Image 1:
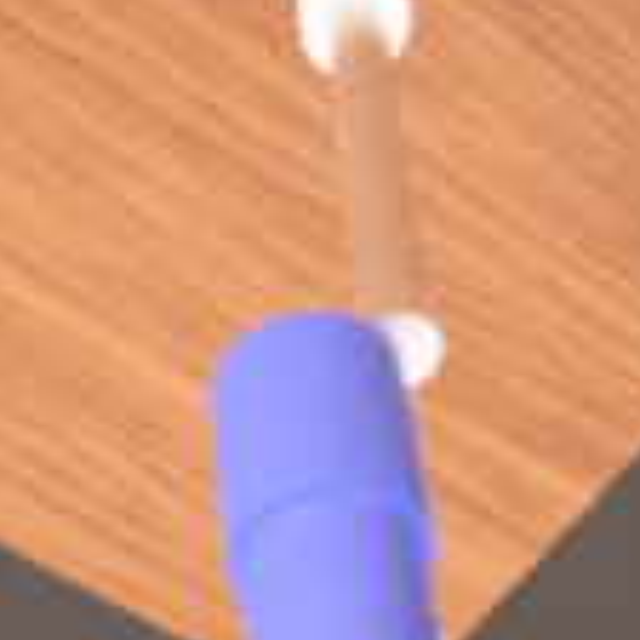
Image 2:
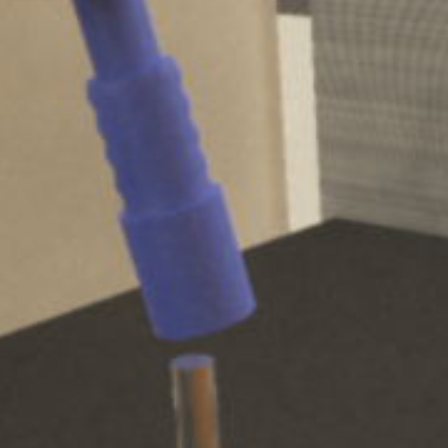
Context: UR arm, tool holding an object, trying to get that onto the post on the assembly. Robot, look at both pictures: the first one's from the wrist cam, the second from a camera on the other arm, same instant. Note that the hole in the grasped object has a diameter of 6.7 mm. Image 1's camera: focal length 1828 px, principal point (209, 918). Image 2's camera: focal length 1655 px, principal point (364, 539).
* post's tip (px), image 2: (192, 361)
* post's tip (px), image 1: (401, 350)
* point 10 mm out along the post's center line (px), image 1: (411, 417)
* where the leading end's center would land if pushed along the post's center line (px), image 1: (304, 364)
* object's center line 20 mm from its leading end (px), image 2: (166, 193)
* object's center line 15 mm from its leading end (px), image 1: (326, 525)
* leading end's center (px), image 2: (205, 320)
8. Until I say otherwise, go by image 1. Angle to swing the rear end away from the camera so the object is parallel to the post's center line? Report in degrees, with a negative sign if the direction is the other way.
-12
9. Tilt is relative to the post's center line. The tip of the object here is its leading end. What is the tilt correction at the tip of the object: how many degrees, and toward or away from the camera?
12° away from the camera
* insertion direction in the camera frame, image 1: [0.00, -0.72, 0.69]
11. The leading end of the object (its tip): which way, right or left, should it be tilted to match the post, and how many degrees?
Right, 2°
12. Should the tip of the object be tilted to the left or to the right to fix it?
The tip should be tilted to the right.
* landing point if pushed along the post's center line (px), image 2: (207, 344)
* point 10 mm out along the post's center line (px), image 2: (186, 296)
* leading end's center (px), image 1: (306, 388)
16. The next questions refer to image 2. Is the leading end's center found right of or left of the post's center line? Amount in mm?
2.5 mm right
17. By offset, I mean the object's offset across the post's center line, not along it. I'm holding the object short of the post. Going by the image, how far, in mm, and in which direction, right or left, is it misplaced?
2.5 mm, right
